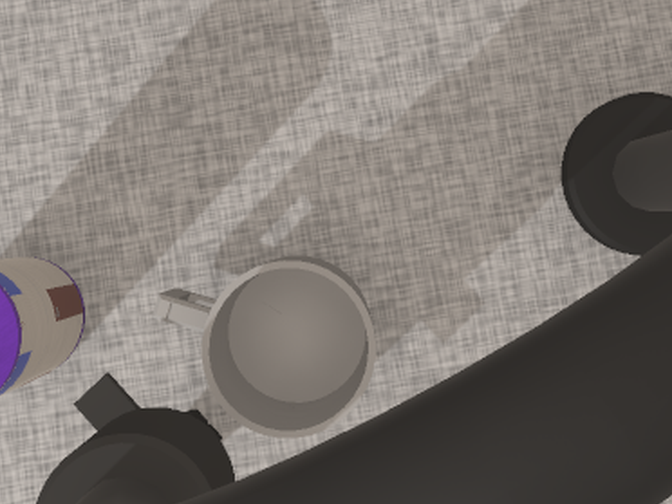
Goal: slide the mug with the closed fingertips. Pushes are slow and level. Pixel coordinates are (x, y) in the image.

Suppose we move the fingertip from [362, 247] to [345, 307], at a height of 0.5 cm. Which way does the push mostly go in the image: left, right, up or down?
down

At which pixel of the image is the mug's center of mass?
[283, 334]

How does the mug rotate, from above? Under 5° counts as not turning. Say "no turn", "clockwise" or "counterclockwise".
clockwise
